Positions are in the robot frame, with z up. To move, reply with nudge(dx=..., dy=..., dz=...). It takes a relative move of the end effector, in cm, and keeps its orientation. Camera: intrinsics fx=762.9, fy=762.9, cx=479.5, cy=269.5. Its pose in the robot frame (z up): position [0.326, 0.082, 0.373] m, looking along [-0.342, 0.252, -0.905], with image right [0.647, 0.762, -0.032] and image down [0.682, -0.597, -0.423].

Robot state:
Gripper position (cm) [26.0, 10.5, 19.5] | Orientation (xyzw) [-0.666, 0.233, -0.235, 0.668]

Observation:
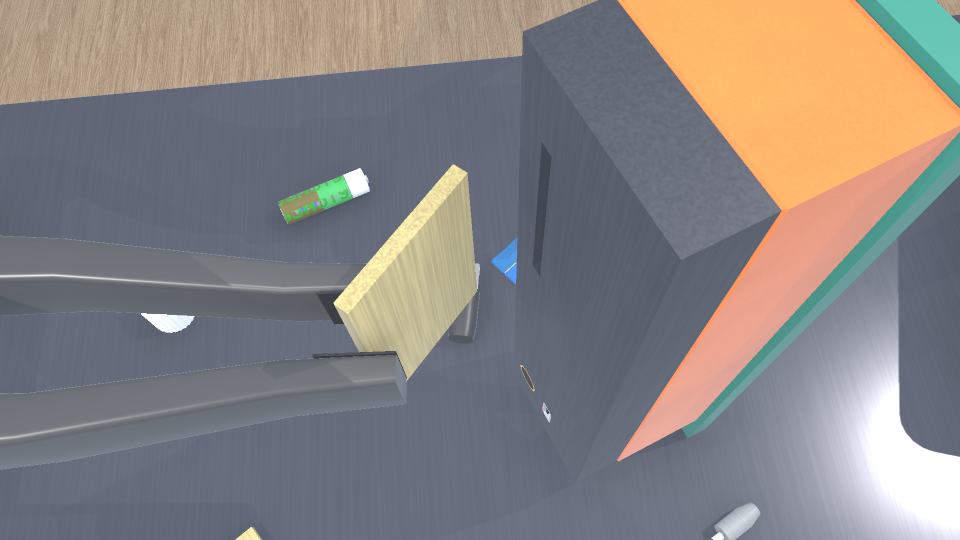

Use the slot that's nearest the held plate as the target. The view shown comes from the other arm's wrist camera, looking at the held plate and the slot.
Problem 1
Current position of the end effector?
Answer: [26.0, 10.5, 19.5]
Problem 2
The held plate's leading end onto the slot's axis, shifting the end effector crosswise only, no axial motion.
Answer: nudge(dx=0.3, dy=-0.1, dz=-0.3)
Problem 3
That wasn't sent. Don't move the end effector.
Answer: nudge(dx=0.0, dy=0.0, dz=0.0)
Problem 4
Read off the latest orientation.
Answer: [-0.666, 0.233, -0.235, 0.668]
